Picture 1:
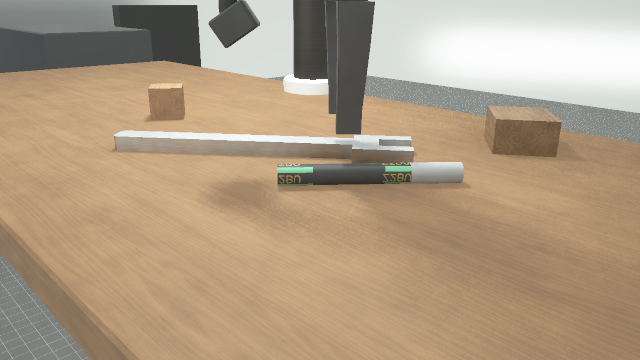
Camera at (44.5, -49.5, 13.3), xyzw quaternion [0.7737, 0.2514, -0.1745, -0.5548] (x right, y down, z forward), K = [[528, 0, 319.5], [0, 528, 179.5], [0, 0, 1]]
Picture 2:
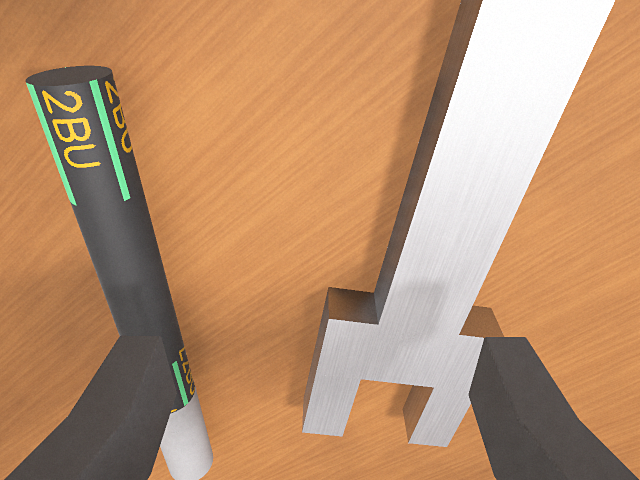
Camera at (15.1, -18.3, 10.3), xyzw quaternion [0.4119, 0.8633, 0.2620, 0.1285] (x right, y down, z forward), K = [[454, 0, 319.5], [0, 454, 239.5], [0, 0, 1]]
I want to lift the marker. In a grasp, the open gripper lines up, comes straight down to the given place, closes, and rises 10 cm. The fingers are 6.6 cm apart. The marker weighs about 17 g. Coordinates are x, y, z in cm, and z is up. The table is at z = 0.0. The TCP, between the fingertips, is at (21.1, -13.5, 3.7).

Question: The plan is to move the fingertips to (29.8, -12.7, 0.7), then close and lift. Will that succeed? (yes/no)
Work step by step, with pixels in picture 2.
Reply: Open fingertips: (96, 437) and (279, 438)
Their height above the table: 0.7 cm
Way in: clear.
The fingers overlap it by 0.9 cm from their tips.
Width at the pads: 1.6 cm
Once gripped, the pads press on it head-on.
Weight: about 17 g
Center of mass: (149, 326), 5.7 cm horizontally from the middle of where it's gripped
The pads can hold that.
Answer: yes

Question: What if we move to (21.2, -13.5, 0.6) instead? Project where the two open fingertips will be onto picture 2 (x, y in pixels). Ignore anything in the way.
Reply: (198, 279) and (439, 280)

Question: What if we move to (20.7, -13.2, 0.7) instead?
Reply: (214, 277) and (461, 278)

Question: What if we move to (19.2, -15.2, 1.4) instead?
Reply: (170, 212) and (464, 213)

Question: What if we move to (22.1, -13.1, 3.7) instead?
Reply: (163, 398) and (452, 399)

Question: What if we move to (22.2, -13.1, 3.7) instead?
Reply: (159, 398) and (447, 400)

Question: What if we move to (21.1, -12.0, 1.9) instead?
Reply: (238, 338) and (494, 339)

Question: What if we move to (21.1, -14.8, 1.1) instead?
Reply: (152, 264) and (413, 265)
